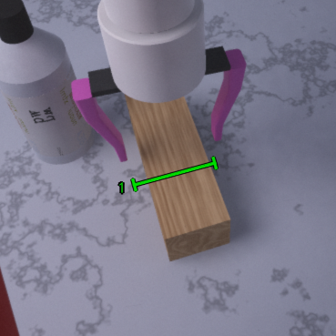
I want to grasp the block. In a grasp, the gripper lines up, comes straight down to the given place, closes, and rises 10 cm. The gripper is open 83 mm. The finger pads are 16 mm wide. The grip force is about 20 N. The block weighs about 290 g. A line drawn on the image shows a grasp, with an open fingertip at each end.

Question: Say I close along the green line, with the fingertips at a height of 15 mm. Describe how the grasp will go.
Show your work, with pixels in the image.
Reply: Open fingertips: [134, 184] and [214, 163]
Way in: clear.
The fingers overlap it by 34 mm from their tips.
Width at the pads: 57 mm
Once gripped, the pads press on it head-on.
Weight: about 290 g
Center of mass: [174, 164], 4 mm horizontally from the middle of where it's gripped
The pads can hold that.
Answer: It's held firmly, and lifts cleanly.
